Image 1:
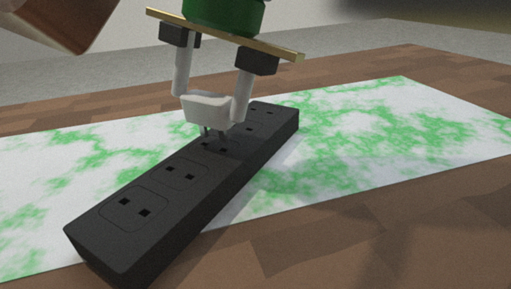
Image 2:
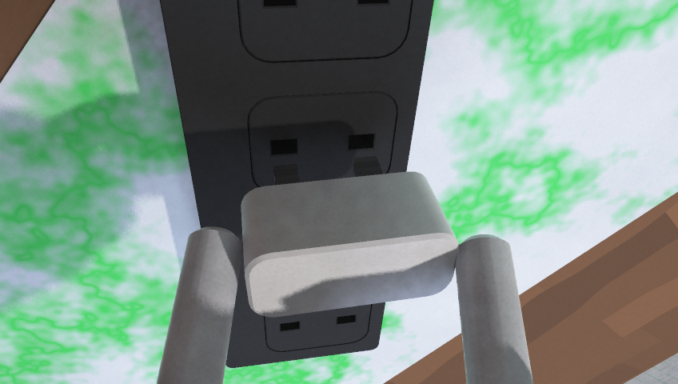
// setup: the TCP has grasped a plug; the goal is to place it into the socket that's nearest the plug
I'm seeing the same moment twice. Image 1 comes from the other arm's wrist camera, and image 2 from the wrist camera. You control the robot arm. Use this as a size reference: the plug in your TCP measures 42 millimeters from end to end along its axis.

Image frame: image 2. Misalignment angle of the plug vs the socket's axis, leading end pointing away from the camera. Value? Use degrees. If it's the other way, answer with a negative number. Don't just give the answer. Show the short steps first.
Leading end at [325, 165]
30 mm back along its center line: [345, 241]
If it were straight, that would be at [344, 245]
The difference has a component of 3.4 px toward the camera
At about 2.91 px/mm, that's 3.4 / 2.91 = 1.2 mm
Its back end leans asin(1.2 / 30) = 2° that way, so its leading end points away from the camera
Answer: 2
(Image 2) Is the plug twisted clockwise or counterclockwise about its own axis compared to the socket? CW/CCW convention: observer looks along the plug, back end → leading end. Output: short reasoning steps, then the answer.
Across its leading end, its midline runs from [273, 170] to [375, 160]
Matched to the socket, that would run from [273, 169] to [375, 162]
So it's rolled about 2° counterclockwise
Answer: Counterclockwise
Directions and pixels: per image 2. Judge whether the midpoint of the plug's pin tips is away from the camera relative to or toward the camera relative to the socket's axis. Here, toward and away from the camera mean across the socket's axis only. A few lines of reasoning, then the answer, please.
Image 2: leading end at [325, 165], socket at [323, 145]
Image 1: leading end at [214, 139], socket at [213, 146]
Let g be the gap along the axis, d the offset away from image 2's camera, and s the offset to the right in image 2
s ≈ -1.0 mm
In image 2 it looks 5.6 mm out along the axis: 0.6 g + 0.8 d = 5.6
In image 1 it looks 6.6 mm out along the axis: 0.85 g + 0.44 d + 0.28 s = 6.6
Solving: g = 7.3 mm, d = 1.5 mm
Answer: Away
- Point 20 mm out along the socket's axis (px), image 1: [210, 127]
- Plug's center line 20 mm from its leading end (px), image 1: [210, 119]
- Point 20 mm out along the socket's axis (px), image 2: [335, 191]
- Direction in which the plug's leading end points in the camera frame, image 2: [-0.18, -0.62, 0.76]
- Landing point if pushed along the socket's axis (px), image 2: [321, 150]
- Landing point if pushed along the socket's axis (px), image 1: [215, 145]
